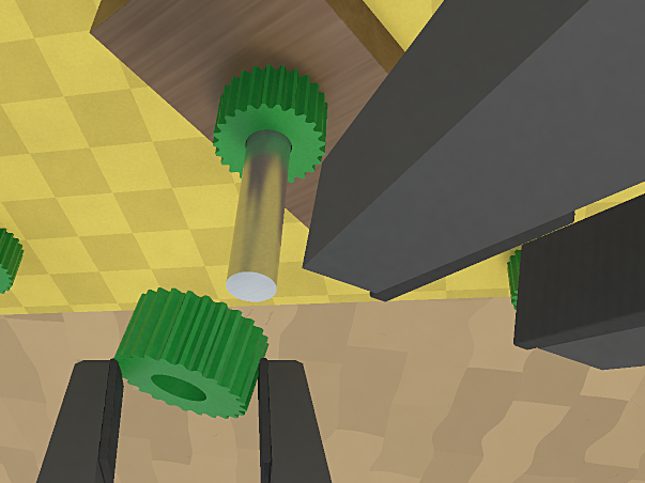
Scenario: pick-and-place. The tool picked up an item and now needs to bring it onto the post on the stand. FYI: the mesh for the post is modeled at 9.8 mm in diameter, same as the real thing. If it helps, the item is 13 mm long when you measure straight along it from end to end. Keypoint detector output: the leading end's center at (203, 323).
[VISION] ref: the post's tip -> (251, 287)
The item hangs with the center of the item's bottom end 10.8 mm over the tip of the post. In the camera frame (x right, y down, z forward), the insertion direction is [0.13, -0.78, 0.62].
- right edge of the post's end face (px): (276, 290)
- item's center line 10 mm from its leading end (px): (184, 372)
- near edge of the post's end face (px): (253, 272)
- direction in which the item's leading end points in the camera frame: [0.33, -0.83, 0.46]
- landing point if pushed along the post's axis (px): (210, 276)
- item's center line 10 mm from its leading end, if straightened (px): (195, 371)
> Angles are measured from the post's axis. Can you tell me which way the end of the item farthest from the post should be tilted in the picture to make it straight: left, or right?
Right
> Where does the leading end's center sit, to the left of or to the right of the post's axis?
left
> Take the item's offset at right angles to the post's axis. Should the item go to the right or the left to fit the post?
It should go to the right.
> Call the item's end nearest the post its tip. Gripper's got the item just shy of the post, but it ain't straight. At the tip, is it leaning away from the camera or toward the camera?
Toward
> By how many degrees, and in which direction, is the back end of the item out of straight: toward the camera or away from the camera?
10°, away from the camera
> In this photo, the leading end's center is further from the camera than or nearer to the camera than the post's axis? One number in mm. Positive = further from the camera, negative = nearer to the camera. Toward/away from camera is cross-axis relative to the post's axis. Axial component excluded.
-1.7
